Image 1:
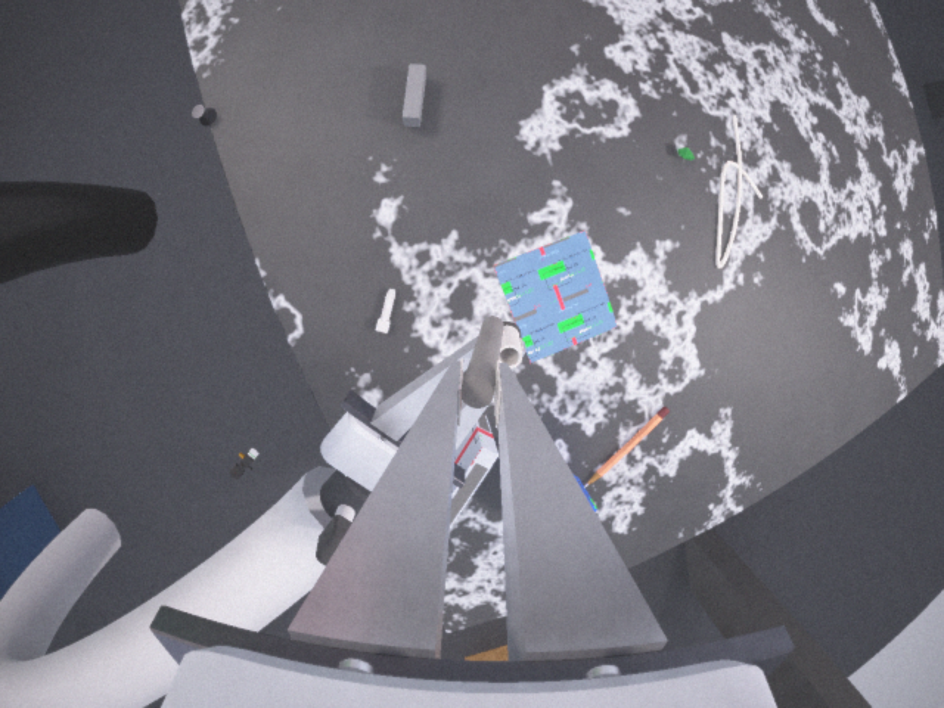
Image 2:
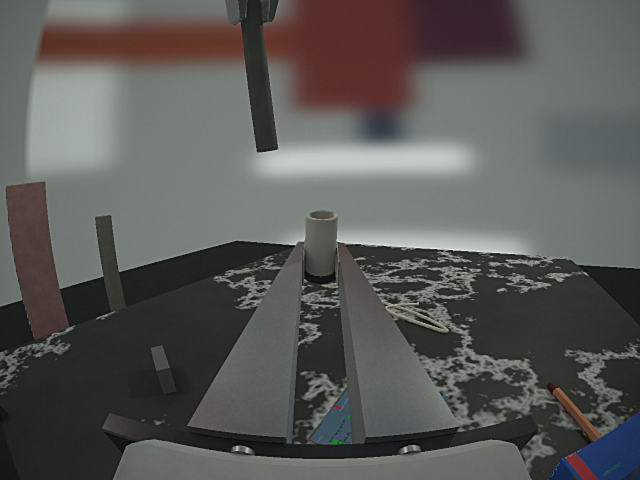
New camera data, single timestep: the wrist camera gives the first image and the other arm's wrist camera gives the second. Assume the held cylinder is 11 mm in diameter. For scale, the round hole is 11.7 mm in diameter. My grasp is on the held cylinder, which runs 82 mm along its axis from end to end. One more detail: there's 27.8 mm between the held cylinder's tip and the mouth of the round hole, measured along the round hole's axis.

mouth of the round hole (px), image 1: x=509, y=357
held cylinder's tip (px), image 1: x=492, y=326
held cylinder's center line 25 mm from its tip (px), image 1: x=489, y=341
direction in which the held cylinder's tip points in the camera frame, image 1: [0.11, -0.32, 0.94]
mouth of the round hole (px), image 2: x=321, y=214
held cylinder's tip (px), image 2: x=267, y=150
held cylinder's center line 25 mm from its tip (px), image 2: x=261, y=102
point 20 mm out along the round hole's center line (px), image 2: x=323, y=173
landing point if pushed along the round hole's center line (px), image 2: x=268, y=203
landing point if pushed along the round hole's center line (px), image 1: x=492, y=307
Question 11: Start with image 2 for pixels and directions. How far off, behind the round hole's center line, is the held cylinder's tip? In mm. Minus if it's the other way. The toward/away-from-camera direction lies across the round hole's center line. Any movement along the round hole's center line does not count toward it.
18.3
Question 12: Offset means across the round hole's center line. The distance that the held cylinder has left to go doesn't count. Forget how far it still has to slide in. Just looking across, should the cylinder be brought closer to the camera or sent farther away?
closer
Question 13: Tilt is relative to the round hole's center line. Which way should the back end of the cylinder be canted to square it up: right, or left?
It should be canted right.
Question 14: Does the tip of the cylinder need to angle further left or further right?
Further left
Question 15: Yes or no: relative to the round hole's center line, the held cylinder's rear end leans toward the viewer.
no
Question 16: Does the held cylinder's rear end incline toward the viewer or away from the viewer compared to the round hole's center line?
away
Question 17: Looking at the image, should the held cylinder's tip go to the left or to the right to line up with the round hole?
right
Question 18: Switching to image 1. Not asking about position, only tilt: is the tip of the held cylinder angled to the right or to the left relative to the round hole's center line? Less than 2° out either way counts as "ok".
right
